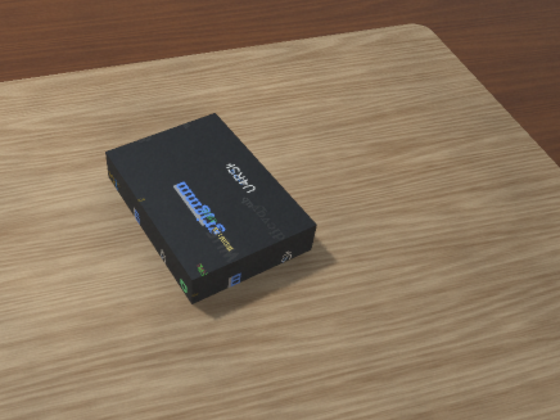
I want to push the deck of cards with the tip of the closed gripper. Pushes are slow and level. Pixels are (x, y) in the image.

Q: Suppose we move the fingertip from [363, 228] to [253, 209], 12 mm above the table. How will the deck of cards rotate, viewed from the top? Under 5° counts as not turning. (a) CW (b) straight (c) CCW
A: a
